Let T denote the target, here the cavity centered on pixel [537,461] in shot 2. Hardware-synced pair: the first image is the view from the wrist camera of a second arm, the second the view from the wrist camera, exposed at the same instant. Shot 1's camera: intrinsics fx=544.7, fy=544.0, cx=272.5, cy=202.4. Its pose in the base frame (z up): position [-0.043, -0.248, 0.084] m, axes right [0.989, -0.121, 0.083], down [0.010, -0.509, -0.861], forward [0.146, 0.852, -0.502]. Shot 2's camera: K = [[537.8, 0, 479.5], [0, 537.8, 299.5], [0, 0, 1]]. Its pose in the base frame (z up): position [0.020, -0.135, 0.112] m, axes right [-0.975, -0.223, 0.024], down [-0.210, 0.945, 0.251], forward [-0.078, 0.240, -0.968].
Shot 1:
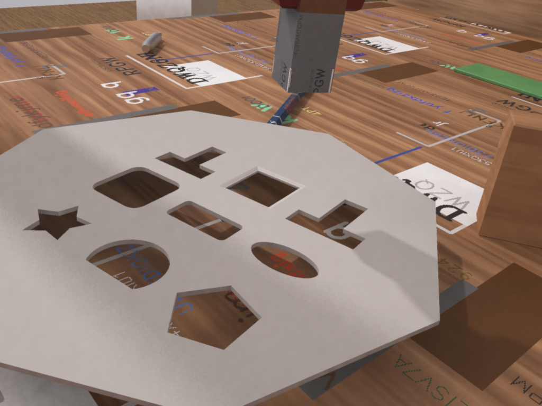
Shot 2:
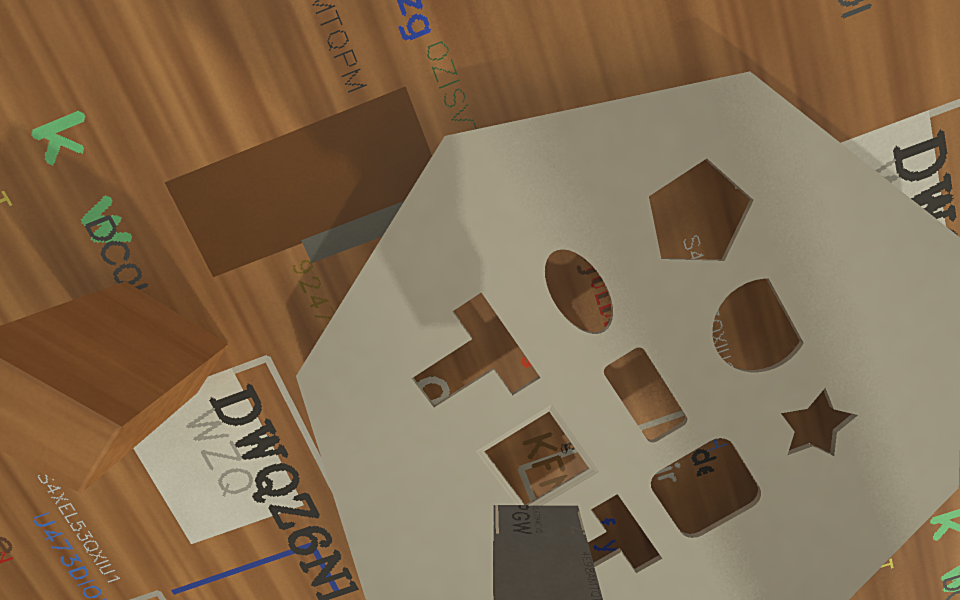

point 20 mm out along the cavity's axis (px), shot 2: (548, 508)
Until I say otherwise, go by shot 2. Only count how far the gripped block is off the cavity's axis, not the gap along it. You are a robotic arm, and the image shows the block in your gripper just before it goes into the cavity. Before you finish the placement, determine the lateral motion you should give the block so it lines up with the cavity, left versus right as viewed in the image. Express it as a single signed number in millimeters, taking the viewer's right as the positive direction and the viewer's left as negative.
+4.2 mm
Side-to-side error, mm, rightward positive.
-4.2 mm
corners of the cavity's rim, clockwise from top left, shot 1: (225, 186), (258, 168), (300, 185), (268, 205)
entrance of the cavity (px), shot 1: (263, 186)
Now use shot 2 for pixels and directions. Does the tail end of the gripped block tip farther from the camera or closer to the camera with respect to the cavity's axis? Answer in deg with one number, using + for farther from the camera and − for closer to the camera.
-1
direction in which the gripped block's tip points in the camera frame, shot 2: [0.01, -0.24, 0.97]
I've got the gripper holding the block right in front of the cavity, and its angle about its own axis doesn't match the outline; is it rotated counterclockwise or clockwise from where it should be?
It's rotated 34° clockwise from where it should be.
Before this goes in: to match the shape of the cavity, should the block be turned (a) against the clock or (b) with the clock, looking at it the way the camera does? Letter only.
a
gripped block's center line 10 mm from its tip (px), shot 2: (539, 581)
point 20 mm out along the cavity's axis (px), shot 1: (267, 139)
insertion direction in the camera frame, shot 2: [-0.02, -0.25, 0.97]
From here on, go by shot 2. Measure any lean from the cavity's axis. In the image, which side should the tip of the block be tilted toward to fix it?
Left
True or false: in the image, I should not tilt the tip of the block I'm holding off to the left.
False
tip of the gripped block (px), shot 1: (300, 85)
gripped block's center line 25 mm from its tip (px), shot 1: (312, 8)
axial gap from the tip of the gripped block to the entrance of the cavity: 44.1 mm
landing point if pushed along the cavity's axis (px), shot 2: (514, 427)
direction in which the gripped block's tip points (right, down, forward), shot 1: [-0.12, 0.86, 0.50]
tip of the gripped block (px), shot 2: (534, 541)
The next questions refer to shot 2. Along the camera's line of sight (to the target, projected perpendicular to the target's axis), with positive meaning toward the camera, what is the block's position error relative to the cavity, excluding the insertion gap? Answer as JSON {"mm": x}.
{"mm": 11.3}
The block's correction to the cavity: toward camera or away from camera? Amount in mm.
Away from camera, 11.3 mm.
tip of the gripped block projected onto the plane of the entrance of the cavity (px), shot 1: (287, 197)
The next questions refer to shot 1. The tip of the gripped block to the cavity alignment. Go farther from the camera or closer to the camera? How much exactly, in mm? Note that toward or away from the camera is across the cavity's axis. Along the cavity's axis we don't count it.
farther, 7.0 mm
